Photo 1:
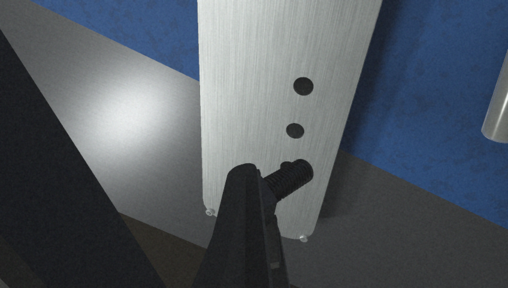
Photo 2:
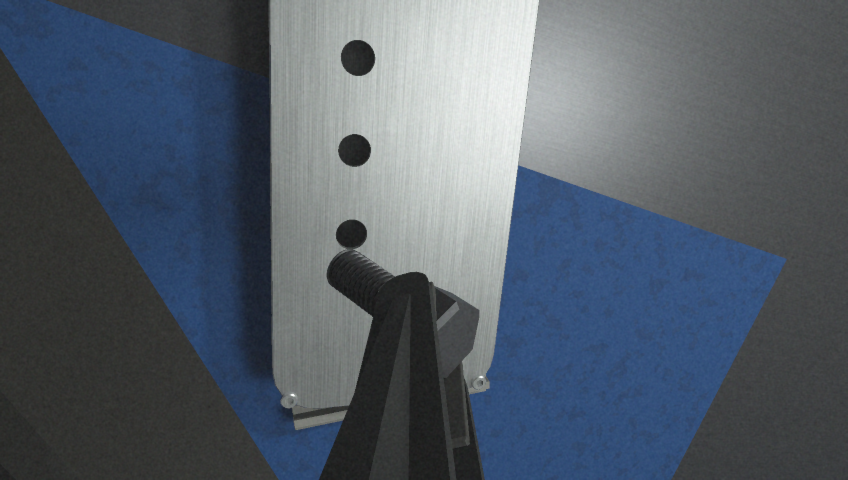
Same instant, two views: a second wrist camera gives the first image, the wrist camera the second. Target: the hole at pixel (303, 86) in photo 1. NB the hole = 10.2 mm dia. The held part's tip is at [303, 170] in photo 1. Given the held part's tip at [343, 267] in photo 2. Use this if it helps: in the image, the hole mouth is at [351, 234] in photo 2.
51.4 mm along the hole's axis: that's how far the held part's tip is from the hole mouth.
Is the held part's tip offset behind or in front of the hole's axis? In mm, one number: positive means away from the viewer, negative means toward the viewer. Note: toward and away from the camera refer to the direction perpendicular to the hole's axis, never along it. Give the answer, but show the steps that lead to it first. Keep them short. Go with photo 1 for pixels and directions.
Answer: Photo 1: tip at [303, 170], hole at [303, 86]
Photo 2: tip at [343, 267], hole at [351, 234]
Let g be the gap along the axis, d the offset away from photo 1's camera, and s the offset to the right in photo 1
s ≈ 10.2 mm
In photo 1 it looks 30.1 mm out along the axis: 0.45 g + 0.89 d - 0.06 s = 30.1
In photo 2 it looks 6.1 mm out along the axis: 0.34 g - 0.82 d - 0.46 s = 6.1
Solving: g = 51.8 mm, d = 8.3 mm
So: 8.3
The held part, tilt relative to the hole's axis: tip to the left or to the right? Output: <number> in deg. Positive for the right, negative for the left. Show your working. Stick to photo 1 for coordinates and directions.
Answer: Tip at [303, 170]
20 mm back along its center line: [269, 190]
If it were straight, that would be at [294, 208]
The difference has a component of 28.8 px to the left
At about 2.95 px/mm, that's 28.8 / 2.95 = 9.8 mm
Its rear end leans asin(9.8 / 20) = 29° that way, so its tip points to the right
So: 29
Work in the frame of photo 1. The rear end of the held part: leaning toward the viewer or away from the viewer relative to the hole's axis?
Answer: Toward
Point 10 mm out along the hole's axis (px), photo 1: [300, 95]
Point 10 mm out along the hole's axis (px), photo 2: [356, 244]
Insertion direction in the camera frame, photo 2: [-0.27, -0.31, 0.91]
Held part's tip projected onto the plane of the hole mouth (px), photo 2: [322, 207]
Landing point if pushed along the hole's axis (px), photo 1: [318, 105]
